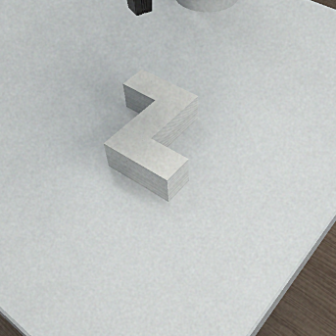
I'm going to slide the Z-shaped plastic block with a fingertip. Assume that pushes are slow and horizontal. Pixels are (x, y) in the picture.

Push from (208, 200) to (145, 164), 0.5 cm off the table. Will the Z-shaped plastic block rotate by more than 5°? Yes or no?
Yes
